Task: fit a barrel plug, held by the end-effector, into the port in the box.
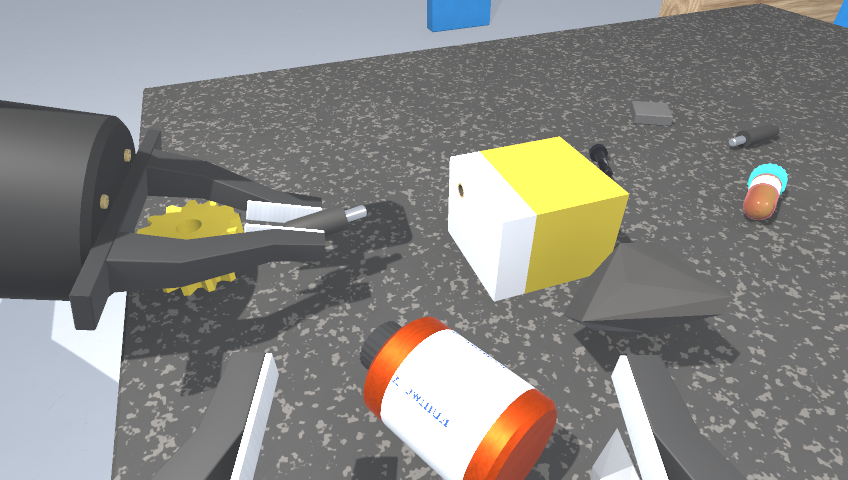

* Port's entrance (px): (460, 190)
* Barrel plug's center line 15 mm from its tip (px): (335, 220)
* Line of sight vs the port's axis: 70°
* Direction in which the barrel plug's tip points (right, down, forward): [0.87, -0.32, 0.38]
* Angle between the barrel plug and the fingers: 24°
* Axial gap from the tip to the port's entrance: 4.80 cm
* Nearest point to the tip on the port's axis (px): (365, 209)
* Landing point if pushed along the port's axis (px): (461, 190)

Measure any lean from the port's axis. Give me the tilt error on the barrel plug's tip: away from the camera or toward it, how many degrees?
Away from the camera, 8°

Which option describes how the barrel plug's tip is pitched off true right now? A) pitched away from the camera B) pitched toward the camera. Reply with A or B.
A

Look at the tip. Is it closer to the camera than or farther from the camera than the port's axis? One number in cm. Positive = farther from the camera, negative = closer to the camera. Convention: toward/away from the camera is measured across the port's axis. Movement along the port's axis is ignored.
-0.02

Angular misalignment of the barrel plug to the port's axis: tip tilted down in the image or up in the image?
Up

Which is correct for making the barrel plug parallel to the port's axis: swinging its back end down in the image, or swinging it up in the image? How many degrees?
6° up
